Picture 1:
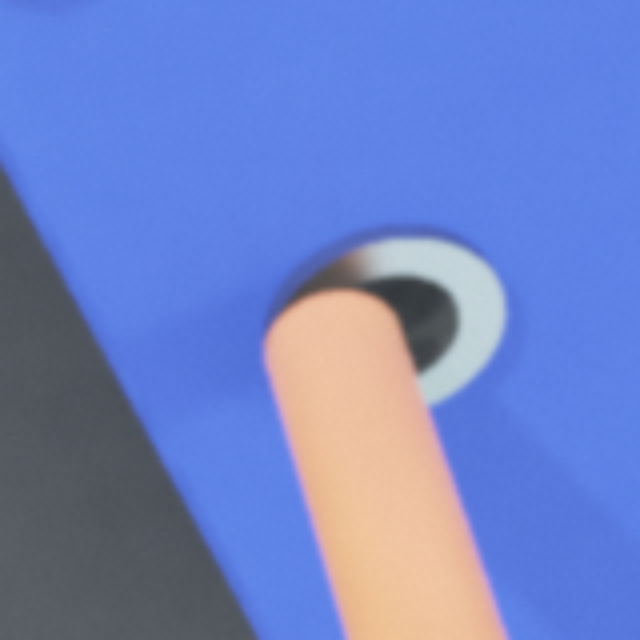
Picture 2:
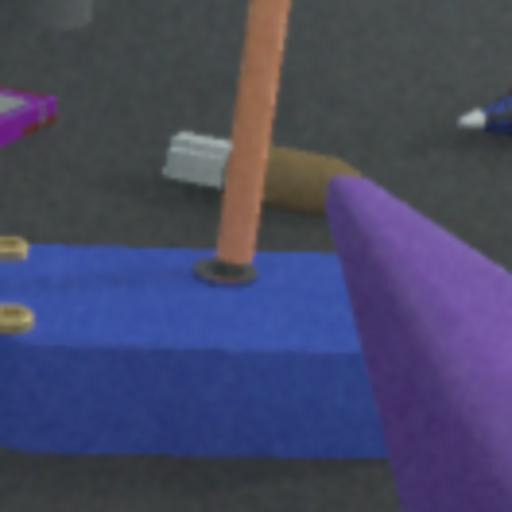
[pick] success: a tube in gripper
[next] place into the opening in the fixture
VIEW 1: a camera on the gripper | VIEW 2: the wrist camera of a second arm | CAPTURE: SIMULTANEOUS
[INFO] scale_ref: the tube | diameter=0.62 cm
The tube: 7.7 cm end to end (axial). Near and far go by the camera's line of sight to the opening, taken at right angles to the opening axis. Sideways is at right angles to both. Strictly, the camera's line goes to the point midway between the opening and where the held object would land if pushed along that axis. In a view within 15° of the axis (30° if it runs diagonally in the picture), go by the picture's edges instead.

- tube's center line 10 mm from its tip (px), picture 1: (374, 478)
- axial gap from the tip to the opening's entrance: 1.4 mm
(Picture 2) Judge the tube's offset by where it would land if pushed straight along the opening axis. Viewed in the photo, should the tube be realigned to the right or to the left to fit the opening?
Left
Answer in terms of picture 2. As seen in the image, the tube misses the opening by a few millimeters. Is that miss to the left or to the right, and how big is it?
To the right, 1.3 mm
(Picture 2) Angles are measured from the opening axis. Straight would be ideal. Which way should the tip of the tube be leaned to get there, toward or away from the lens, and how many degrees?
Away from the lens, 2.0°
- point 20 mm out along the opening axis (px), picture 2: (236, 155)
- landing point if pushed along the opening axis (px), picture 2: (233, 264)
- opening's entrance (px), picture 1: (387, 331)
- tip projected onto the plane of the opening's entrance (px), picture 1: (325, 326)
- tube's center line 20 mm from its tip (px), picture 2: (249, 142)
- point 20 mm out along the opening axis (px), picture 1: (499, 615)
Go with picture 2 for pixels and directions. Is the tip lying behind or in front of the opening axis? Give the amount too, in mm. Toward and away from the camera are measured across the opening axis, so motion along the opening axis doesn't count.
2.7 mm behind
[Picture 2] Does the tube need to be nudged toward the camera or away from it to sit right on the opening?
Toward it
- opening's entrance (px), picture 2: (225, 269)
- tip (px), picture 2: (234, 256)
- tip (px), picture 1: (332, 345)
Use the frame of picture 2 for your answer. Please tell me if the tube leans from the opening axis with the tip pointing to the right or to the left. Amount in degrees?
2.0° left
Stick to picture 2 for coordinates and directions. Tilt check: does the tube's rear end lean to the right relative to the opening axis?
yes
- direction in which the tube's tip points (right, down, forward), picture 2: [-0.10, 0.95, 0.29]
